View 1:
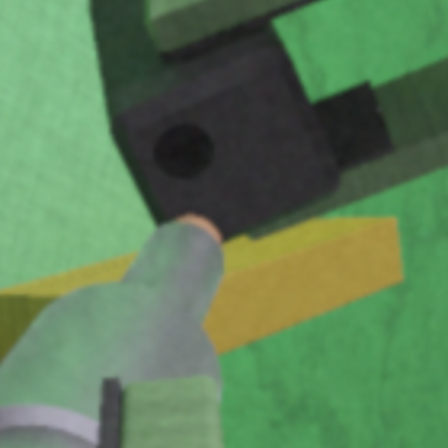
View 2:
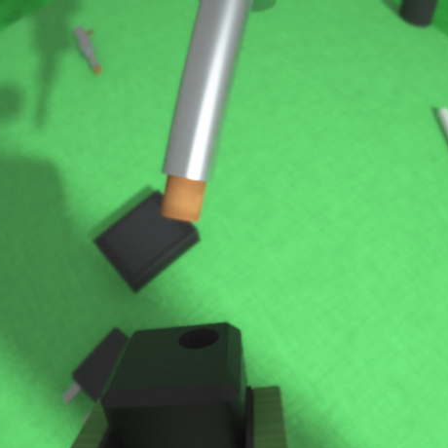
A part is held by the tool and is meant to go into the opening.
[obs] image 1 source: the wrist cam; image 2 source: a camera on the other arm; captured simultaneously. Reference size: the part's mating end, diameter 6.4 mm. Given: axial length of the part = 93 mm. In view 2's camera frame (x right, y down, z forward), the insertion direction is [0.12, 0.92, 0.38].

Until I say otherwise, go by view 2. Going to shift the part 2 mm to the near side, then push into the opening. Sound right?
Not yet. Swing the part's rear end 19° left and 6° to the near side, pivoting on its tip. Then make that move, and slide it straight in.
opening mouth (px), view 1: (184, 151)
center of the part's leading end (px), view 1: (191, 245)
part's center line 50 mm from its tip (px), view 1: (91, 432)
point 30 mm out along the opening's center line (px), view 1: (220, 279)
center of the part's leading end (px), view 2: (179, 217)
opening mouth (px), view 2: (198, 338)
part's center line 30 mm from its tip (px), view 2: (216, 41)
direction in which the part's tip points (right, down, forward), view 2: [-0.20, 0.95, 0.24]
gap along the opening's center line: 21 mm
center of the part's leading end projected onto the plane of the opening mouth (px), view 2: (198, 333)
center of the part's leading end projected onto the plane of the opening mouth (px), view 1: (169, 159)
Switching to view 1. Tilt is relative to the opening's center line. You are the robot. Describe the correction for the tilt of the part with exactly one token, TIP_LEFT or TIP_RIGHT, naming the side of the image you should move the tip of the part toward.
TIP_LEFT
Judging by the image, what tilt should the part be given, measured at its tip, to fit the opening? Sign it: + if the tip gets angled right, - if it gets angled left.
-12°
